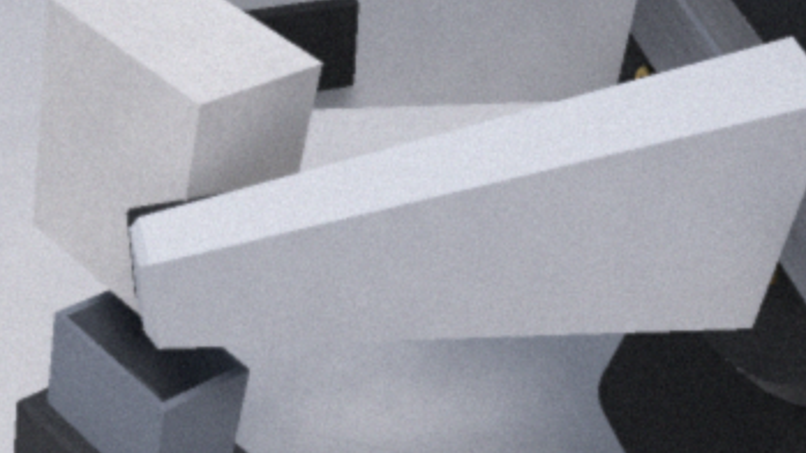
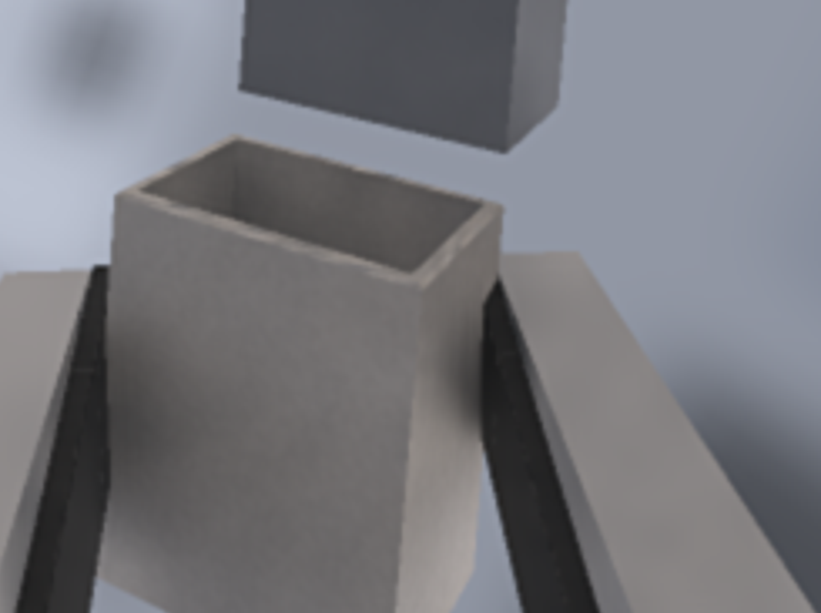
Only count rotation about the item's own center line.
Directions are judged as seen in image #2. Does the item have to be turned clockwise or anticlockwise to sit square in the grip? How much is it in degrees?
29° anticlockwise
